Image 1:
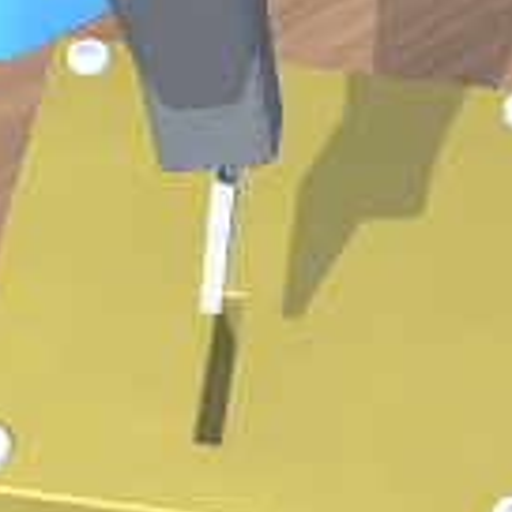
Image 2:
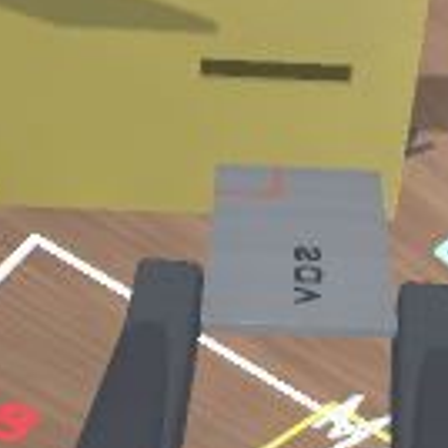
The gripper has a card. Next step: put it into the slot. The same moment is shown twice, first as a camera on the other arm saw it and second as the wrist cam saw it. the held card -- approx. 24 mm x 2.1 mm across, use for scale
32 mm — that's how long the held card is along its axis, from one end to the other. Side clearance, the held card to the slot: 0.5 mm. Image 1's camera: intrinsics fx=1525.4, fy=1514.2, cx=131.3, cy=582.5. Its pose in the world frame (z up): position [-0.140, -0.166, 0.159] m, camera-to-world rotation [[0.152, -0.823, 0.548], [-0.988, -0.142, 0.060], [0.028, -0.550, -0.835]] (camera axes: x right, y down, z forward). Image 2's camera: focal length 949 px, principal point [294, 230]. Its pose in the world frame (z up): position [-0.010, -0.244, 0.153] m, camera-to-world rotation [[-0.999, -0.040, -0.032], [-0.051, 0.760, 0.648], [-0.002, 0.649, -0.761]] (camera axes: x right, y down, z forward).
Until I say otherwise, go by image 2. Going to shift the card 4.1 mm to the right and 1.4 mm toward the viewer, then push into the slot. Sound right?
Not yet. That move goes the wrong way. Shift the card 4.1 mm to the left and 1.4 mm toward the viewer. Then guide it straight in.
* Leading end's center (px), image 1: [223, 234]
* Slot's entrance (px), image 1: [220, 365]
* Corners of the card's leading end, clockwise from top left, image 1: [226, 160], [244, 163], [219, 314], [199, 312]
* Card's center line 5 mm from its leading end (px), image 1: [226, 200]
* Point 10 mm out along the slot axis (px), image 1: [227, 309]
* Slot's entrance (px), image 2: [274, 71]
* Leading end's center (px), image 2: [298, 171]
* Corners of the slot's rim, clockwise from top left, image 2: [198, 60], [349, 67], [347, 83], [199, 76]
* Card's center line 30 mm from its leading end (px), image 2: [298, 318]
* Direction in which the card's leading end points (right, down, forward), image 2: [0.00, -0.65, 0.76]
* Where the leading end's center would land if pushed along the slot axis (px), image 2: [298, 79]
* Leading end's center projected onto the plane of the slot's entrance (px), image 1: [206, 388]
